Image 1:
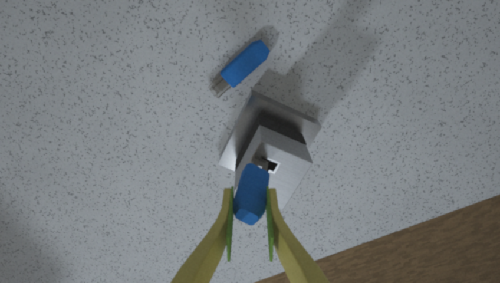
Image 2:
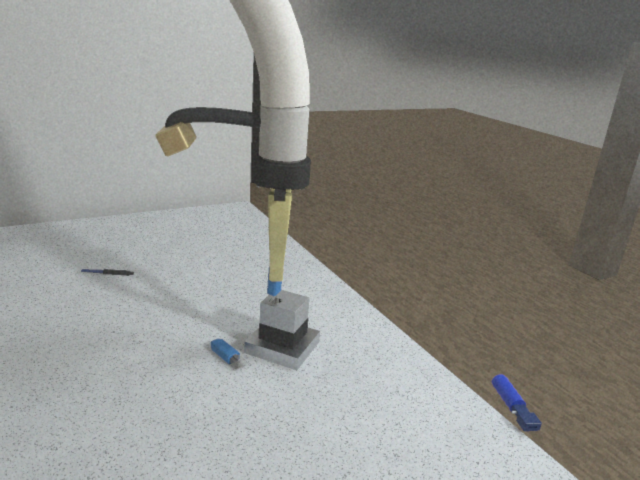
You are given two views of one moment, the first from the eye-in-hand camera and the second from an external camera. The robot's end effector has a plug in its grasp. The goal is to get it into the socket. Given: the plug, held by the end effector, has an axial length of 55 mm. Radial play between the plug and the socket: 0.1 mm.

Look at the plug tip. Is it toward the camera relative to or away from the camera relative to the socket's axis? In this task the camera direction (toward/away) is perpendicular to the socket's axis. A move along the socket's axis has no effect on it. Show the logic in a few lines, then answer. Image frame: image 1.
Image 1: tip at [258, 161], socket at [268, 164]
Image 2: tip at [273, 302], socket at [276, 300]
Let g be the gap along the axis, d the offset away from image 1's camera, and s the offset to the right in image 1
s ≈ -6.2 mm
In image 1 it looks -2.7 mm out along the axis: 0.5 g + 0.87 d + 0.03 s = -2.7
In image 2 it looks -2.2 mm out along the axis: 0.87 g + 0.04 d + 0.5 s = -2.2
Solving: g = 1.2 mm, d = -3.6 mm
Final answer: toward
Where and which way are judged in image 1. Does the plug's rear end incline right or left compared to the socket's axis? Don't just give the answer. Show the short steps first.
Tip at [258, 161]
50 mm back along its center line: [247, 211]
If it were straight, that would be at [261, 209]
The difference has a component of 13.3 px left
At about 1.98 px/mm, that's 13.3 / 1.98 = 6.7 mm
Its rear end leans asin(6.7 / 50) = 8° that way, so its tip points right
Final answer: left
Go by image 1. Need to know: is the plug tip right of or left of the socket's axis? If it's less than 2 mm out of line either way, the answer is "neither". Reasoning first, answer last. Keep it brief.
Tip at [258, 161], socket at [268, 164]
Gap along the axis ≈ 1.2 mm
Pushed straight in, it lands at [258, 160]
Its miss has a component of 9.3 px left
Scale that way ≈ 1.51 px/mm
Offset = 9.3 / 1.51 = 6.2 mm
Final answer: left
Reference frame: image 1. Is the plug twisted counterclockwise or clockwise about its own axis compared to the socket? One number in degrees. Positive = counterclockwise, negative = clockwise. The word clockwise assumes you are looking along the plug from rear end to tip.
-3
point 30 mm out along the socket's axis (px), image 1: [271, 190]
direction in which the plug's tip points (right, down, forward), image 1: [0.13, -0.45, 0.89]
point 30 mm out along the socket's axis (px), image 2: [277, 277]
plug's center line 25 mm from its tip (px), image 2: [274, 284]
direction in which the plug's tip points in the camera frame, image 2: [-0.11, 0.85, 0.51]
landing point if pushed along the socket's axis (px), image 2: [273, 303]
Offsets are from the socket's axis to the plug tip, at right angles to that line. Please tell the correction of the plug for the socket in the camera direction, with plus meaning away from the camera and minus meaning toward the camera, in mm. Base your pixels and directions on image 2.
+6.5 mm
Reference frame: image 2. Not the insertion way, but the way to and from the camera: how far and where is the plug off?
6.5 mm too close to the camera
